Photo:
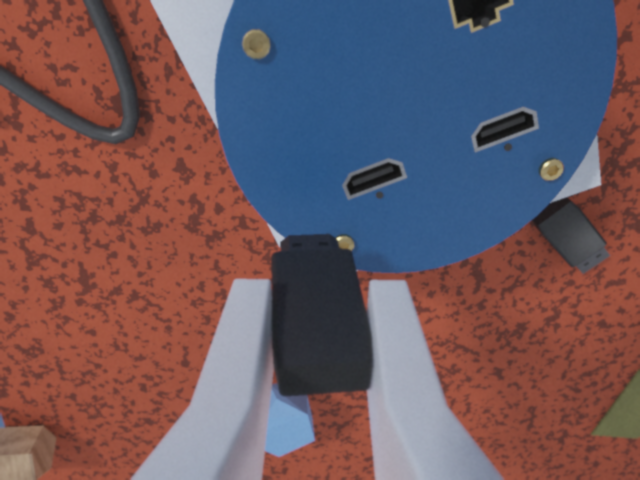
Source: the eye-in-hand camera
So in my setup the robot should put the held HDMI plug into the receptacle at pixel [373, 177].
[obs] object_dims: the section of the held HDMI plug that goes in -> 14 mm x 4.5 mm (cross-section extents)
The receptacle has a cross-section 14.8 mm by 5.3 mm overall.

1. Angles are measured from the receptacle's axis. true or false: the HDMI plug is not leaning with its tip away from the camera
true
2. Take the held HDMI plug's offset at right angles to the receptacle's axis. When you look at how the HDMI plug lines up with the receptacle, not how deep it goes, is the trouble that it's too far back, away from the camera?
Yes
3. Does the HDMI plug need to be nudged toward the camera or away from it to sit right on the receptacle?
Toward it
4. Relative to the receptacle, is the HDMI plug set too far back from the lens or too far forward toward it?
Too far back from the lens, 6 mm.
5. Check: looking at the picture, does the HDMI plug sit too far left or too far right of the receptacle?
Too far left
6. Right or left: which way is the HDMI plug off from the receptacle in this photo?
It's off to the left.
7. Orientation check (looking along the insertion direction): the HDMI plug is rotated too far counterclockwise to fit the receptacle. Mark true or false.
False
